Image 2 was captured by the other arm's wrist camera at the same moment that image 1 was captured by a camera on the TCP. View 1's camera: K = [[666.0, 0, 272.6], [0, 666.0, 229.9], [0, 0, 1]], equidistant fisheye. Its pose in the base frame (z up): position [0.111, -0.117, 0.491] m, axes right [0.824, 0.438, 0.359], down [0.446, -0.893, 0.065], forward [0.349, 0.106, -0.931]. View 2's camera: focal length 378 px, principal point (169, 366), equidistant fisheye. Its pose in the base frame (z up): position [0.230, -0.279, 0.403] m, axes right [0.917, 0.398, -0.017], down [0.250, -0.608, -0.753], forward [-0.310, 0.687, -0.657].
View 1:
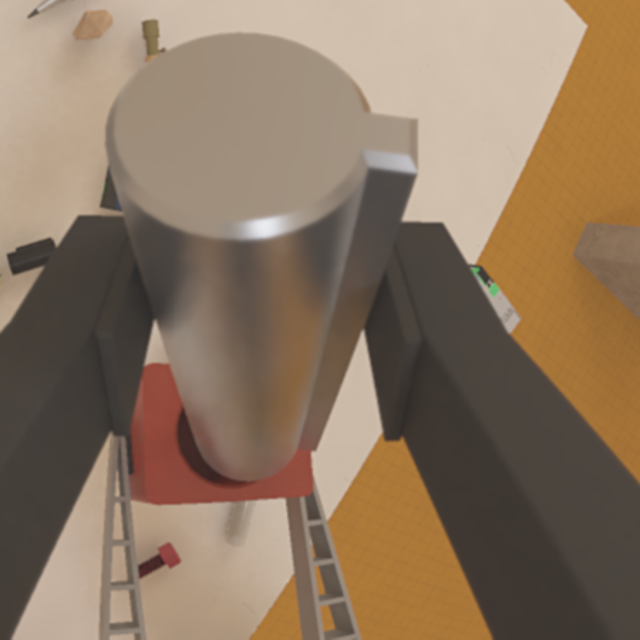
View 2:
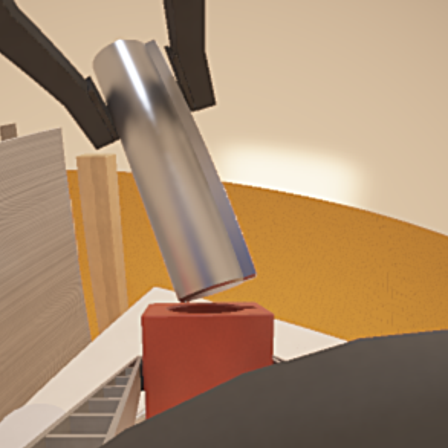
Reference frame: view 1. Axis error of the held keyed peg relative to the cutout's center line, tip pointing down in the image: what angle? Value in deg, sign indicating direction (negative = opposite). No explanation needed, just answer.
14

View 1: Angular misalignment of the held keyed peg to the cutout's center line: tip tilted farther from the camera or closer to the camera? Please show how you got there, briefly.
Tip at (247, 430)
50 mm back along its center line: (245, 369)
If it were straight, that would be at (322, 410)
The difference has a component of 57.2 px closer to the camera
At about 4.44 px/mm, that's 57.2 / 4.44 = 12.9 mm
Its rear end leans asin(12.9 / 50) = 15° that way, so its tip points farther from the camera
=> farther

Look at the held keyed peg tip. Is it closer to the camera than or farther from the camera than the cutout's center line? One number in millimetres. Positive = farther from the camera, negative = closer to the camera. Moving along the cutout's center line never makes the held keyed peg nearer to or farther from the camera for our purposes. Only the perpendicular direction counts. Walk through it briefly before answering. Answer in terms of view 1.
View 1: tip at (247, 430), cutout at (230, 432)
View 2: tip at (212, 292), cutout at (205, 307)
Let g be the gap along the axis, d the offset away from view 1's camera, and s the offset downward in view 1
s ≈ 0.8 mm
In view 1 it looks 4.8 mm out along the axis: 0.3 g + 0.95 d - 0.01 s = 4.8
In view 2 it looks 6.4 mm out along the axis: 0.99 g + 0.04 d - 0.13 s = 6.4
Solving: g = 6.4 mm, d = 3.0 mm
=> 3.0

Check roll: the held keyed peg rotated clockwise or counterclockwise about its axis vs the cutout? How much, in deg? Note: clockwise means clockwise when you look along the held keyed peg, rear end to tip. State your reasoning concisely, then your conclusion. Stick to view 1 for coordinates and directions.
Across its tip, its midline runs from (191, 422) to (304, 438)
Matched to the cutout, that would run from (191, 434) to (304, 425)
So it's rolled about 13° clockwise
=> 13° clockwise
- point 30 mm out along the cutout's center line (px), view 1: (266, 422)
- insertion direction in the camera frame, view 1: [-0.35, 0.36, 0.87]
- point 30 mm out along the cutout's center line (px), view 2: (204, 234)
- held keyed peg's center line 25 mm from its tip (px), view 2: (192, 235)
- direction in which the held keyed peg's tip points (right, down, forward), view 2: [0.32, 0.94, 0.08]
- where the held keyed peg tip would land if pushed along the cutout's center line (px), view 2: (212, 307)
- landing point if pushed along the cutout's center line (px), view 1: (240, 432)

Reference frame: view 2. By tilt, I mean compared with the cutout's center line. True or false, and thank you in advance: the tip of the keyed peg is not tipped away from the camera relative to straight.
True

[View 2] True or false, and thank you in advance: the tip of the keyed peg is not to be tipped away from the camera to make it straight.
False
